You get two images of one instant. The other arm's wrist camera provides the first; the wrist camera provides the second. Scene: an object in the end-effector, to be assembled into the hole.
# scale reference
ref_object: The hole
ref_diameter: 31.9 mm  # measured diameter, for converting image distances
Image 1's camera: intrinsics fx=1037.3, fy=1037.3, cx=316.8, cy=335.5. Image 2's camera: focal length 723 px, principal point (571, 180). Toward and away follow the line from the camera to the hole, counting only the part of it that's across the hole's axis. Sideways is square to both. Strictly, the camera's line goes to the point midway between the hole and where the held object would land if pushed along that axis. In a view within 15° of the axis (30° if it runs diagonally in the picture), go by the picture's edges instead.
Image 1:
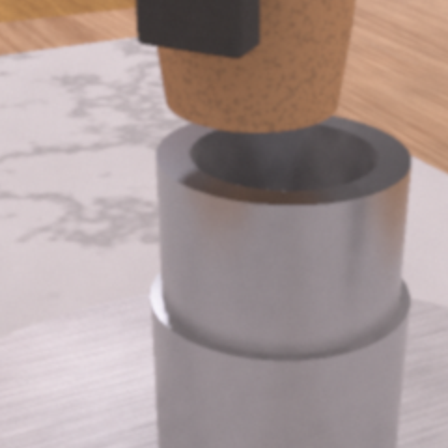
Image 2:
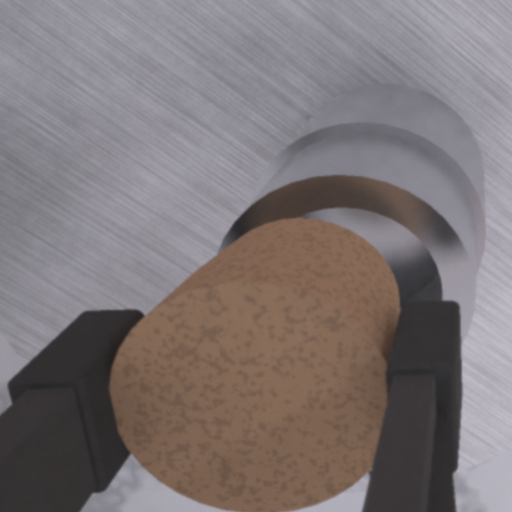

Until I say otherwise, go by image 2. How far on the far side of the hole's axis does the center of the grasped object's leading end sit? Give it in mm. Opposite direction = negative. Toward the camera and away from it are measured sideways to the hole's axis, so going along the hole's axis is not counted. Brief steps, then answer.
Image 2: leading end at (307, 302), hole at (347, 296)
Image 1: leading end at (252, 100), hole at (284, 153)
Let g be the gap along the axis, d the offset away from image 2's camera, and s the offset to the right in image 2
s ≈ -5.4 mm
In image 2 it looks 2.6 mm out along the axis: 0.48 g + 0.88 d + 0.04 s = 2.6
In image 1 it looks 8.3 mm out along the axis: 0.93 g - 0.25 d + 0.26 s = 8.3
Solving: g = 9.9 mm, d = -2.2 mm
Answer: -2.2

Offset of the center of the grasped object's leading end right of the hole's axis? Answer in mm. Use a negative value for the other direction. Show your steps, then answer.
Leading end at (307, 302), hole at (347, 296)
Gap along the axis ≈ 9.8 mm
Pushed straight in, it lands at (320, 274)
Its miss has a component of 33.3 px left
Scale that way ≈ 6.15 px/mm
Offset = 33.3 / 6.15 = 5.4 mm
Answer: -5.4

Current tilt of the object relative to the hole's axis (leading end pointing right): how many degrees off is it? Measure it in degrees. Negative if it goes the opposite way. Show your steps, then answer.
Leading end at (307, 302)
20 mm back along its center line: (269, 377)
If it were straight, that would be at (272, 376)
The difference has a component of 2.2 px left
At about 8.16 px/mm, that's 2.2 / 8.16 = 0.3 mm
Its back end leans asin(0.3 / 20) = 1° that way, so its leading end points right
Answer: 1
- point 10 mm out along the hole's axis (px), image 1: (285, 95)
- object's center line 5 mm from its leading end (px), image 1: (252, 70)
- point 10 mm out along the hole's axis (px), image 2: (336, 326)
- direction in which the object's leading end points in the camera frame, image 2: [-0.10, -0.33, 0.94]
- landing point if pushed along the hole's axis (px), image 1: (252, 157)
